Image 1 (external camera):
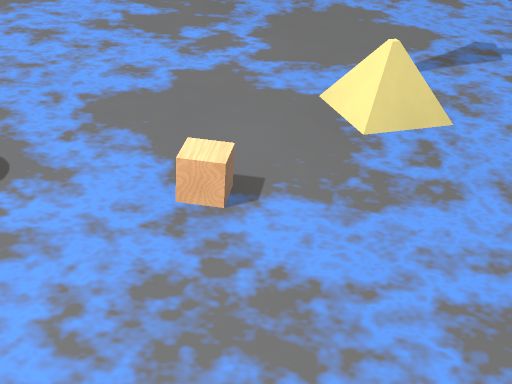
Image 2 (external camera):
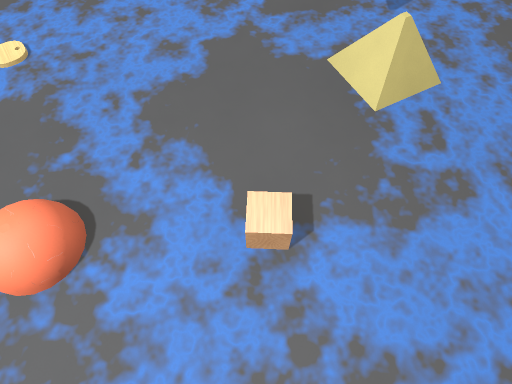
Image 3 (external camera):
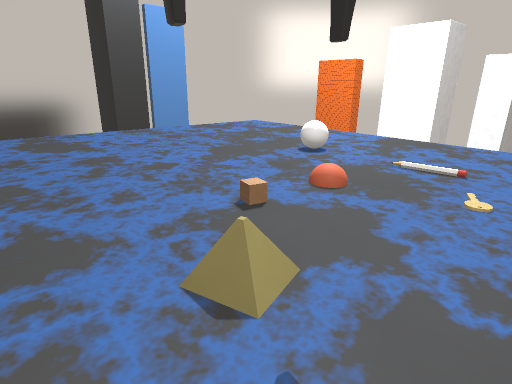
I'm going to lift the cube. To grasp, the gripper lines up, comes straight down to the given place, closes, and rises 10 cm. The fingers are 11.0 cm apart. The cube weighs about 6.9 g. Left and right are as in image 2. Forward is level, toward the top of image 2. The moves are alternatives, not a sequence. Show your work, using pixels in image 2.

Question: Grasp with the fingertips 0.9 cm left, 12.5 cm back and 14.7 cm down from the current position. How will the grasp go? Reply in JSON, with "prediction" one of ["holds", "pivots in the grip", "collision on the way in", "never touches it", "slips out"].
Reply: Open fingertips: (260, 246) and (473, 247)
Their height above the table: 0.7 cm
Way in: a finger hits the cube at (260, 226).
Answer: {"prediction": "collision on the way in"}

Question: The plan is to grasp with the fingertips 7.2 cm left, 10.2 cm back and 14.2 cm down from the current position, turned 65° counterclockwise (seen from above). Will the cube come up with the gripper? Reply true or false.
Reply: Open fingertips: (191, 299) and (284, 132)
Their height above the table: 1.1 cm
Way in: clear.
The fingers overlap it by 1.2 cm from their tips.
They only catch its edge, so the first finger pushes it aside.
Answer: false
